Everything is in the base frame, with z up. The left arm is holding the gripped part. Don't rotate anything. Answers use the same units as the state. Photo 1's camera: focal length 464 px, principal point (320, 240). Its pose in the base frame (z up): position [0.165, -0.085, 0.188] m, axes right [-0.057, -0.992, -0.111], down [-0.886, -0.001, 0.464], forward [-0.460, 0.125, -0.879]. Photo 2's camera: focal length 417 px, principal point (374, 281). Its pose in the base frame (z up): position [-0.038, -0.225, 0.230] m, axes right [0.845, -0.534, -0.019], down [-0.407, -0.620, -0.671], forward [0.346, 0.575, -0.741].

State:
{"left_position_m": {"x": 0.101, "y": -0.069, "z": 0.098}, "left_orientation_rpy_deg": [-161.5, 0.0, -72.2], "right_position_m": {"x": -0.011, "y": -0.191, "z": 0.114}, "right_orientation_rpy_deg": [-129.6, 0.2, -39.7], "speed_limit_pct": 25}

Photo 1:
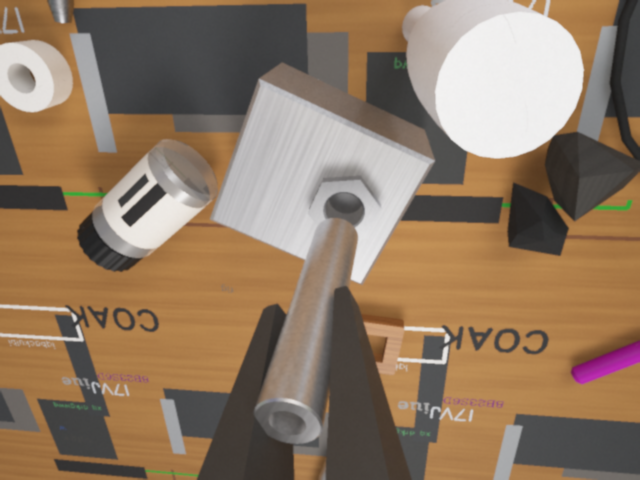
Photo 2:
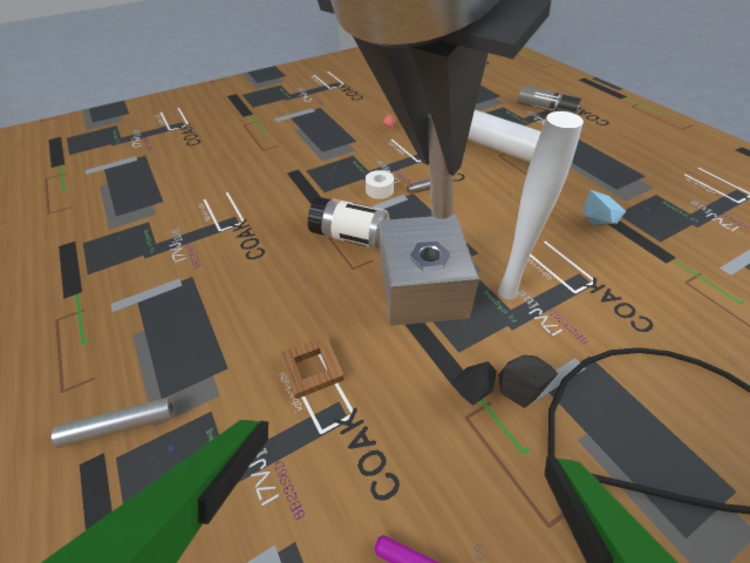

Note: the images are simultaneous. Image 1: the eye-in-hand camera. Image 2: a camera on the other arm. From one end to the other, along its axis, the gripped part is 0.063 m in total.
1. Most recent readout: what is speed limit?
25%

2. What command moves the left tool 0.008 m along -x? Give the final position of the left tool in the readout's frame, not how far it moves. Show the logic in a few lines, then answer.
Now at {"x": 0.101, "y": -0.069, "z": 0.098}
Move by {"x": -0.008, "y": 0.000, "z": 0.000}
x: 0.101 - 0.008 = 0.093
y: -0.069 + 0.000 = -0.069
z: 0.098 + 0.000 = 0.098
Answer: {"x": 0.093, "y": -0.069, "z": 0.098}

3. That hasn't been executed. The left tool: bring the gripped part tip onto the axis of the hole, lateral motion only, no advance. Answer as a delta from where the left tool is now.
{"x": -0.006, "y": 0.000, "z": 0.000}
